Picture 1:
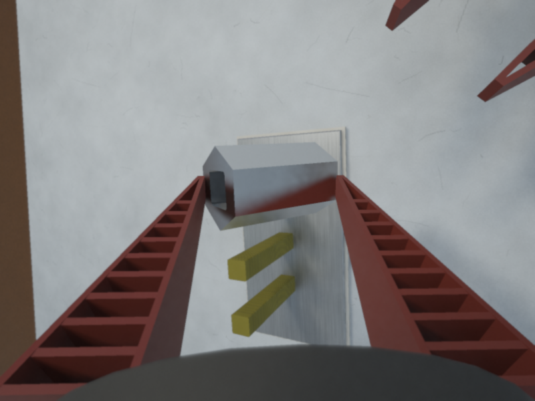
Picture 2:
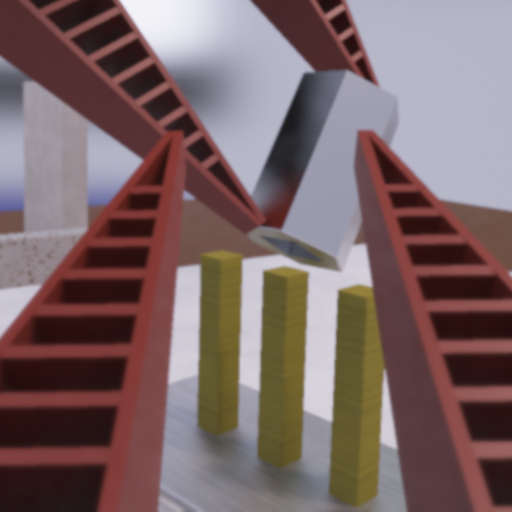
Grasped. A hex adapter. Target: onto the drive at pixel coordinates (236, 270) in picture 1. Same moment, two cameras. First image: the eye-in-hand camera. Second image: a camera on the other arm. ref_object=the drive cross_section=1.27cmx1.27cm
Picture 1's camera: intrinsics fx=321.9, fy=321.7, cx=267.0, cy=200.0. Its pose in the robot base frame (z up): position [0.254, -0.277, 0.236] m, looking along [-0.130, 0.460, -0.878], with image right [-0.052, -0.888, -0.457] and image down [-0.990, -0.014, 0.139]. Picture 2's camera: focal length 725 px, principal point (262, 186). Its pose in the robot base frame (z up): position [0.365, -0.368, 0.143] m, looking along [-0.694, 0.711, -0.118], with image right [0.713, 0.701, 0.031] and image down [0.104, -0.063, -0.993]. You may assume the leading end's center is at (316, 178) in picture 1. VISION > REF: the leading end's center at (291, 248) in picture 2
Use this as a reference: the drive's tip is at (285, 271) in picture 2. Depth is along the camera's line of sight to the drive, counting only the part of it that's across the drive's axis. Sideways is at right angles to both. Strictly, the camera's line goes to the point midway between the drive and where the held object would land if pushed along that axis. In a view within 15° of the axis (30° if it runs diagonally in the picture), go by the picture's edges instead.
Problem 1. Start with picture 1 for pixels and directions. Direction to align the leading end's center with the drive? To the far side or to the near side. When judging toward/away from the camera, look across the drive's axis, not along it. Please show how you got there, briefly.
Picture 1: leading end at (316, 178), drive at (236, 270)
Picture 2: leading end at (291, 248), drive at (285, 271)
Let g be the gap along the axis, d the offset away from picture 1's camera, and s the offset downward in picture 1
s ≈ -23.2 mm
In picture 1 it looks -47.6 mm out along the axis: 0.62 g + 0.78 d + 0.07 s = -47.6
In picture 2 it looks 5.7 mm out along the axis: 0.97 g + 0.22 d + 0.06 s = 5.7
Solving: g = 25.2 mm, d = -79.0 mm
Answer: far side
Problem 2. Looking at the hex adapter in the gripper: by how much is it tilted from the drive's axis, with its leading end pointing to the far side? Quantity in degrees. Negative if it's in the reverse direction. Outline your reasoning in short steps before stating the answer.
Leading end at (316, 178)
30 mm back along its center line: (254, 185)
If it were straight, that would be at (287, 185)
The difference has a component of 34.7 px to the far side
At about 2.52 px/mm, that's 34.7 / 2.52 = 13.8 mm
Its tail end leans asin(13.8 / 30) = 27° that way, so its leading end points to the near side
Answer: -27
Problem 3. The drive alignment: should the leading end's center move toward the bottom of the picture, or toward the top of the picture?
down
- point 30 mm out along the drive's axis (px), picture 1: (205, 289)
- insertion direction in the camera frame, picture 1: [0.46, -0.14, 0.88]
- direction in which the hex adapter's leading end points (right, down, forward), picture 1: [0.85, -0.12, 0.52]
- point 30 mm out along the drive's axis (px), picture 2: (288, 191)
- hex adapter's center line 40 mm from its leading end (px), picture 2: (345, 113)
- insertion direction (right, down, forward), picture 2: [-0.03, 0.99, 0.12]
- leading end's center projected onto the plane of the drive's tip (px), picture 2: (288, 345)
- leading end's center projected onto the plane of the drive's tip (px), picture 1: (332, 174)
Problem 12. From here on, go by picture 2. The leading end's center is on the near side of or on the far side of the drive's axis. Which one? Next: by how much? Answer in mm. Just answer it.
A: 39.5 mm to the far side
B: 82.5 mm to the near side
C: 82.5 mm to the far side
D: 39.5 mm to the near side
B
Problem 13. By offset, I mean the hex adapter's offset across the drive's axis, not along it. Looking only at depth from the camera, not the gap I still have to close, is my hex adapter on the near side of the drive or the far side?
It's on the near side.
